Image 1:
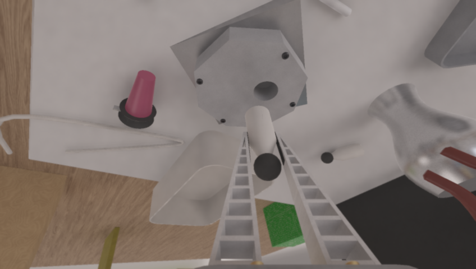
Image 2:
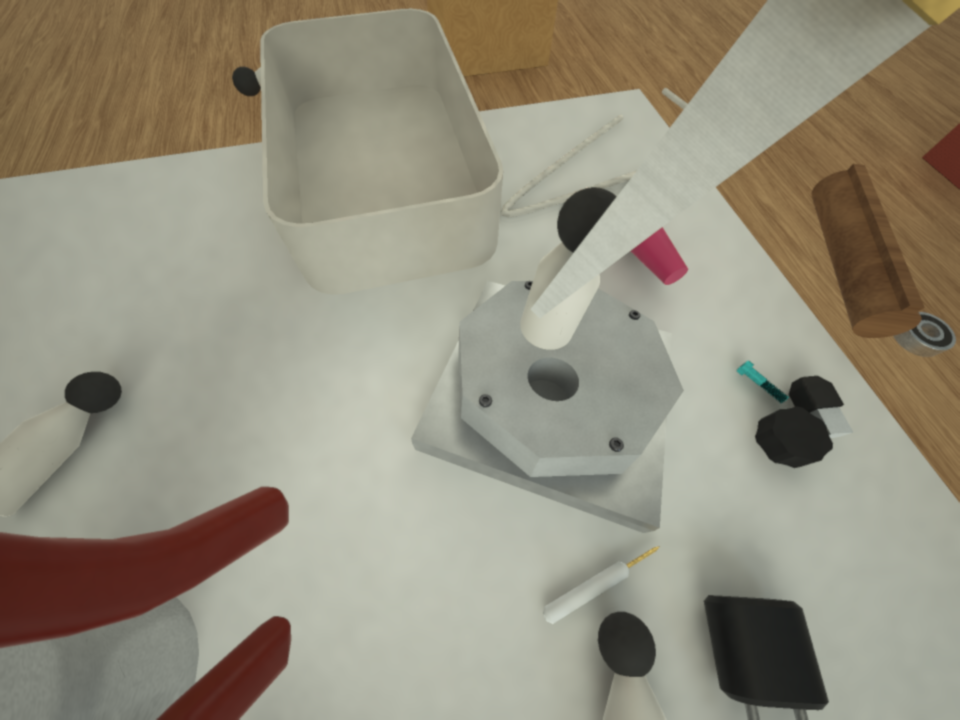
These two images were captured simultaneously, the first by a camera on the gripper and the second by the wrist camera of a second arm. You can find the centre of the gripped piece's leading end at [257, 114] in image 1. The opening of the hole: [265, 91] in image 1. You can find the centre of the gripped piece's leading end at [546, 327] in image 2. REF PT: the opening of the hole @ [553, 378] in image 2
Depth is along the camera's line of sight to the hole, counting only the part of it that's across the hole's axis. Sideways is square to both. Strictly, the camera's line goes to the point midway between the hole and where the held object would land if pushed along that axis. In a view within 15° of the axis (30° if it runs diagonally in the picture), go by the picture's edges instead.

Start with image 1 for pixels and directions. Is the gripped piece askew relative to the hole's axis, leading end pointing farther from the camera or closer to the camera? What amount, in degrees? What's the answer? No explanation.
Farther, 4°
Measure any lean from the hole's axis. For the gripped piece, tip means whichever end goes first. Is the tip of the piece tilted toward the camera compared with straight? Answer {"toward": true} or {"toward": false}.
{"toward": false}
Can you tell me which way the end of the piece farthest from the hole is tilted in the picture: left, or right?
Right
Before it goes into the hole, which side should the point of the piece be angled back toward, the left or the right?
It should be angled back toward the right.
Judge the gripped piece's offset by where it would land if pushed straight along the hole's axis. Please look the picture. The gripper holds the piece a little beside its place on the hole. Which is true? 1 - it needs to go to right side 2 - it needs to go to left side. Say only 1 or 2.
1
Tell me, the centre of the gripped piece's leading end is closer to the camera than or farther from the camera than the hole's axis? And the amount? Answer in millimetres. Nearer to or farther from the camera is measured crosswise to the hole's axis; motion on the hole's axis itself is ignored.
Farther, 12.6 mm
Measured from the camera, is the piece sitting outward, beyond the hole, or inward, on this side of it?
Outward
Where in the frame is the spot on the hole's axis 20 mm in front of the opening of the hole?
[267, 104]
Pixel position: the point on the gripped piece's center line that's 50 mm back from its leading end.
[264, 153]
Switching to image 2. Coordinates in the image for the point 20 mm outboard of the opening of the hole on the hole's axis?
[562, 354]
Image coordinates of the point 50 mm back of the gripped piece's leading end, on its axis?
[578, 251]
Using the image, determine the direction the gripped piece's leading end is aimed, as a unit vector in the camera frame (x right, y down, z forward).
[-0.09, 0.52, 0.85]
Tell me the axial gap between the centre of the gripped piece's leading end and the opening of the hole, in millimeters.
19.8 mm
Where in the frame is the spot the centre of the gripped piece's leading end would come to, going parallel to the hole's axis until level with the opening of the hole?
[538, 352]
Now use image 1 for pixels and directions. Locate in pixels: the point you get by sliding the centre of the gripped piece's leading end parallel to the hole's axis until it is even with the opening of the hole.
[255, 101]
